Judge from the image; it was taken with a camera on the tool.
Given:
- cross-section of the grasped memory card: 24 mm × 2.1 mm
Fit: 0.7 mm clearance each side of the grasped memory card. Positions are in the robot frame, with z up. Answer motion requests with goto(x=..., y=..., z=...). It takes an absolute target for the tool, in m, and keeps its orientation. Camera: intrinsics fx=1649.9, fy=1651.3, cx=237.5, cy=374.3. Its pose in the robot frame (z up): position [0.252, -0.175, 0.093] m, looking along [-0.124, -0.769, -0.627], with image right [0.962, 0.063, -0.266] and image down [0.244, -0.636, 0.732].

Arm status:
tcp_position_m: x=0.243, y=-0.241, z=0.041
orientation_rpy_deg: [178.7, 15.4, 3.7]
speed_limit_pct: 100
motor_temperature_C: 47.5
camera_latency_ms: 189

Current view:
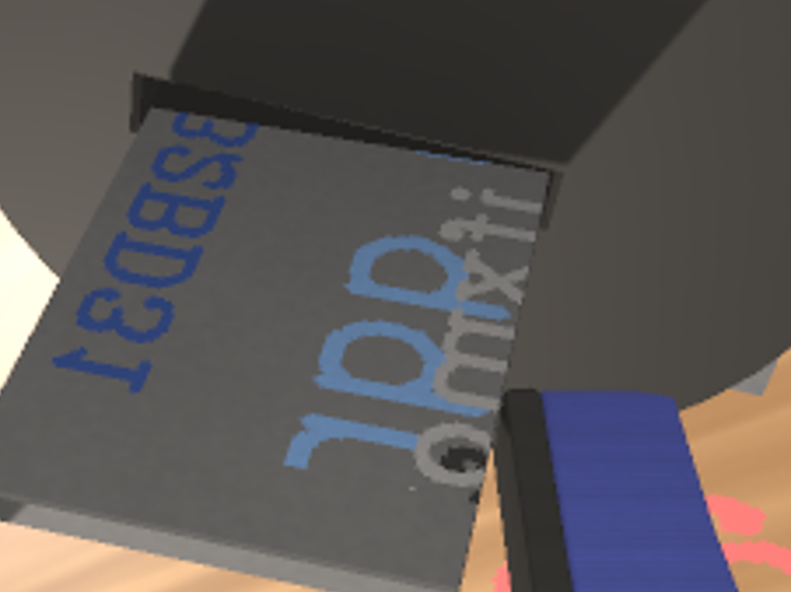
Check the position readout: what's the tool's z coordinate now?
0.041 m
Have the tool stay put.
goto(x=0.243, y=-0.241, z=0.041)
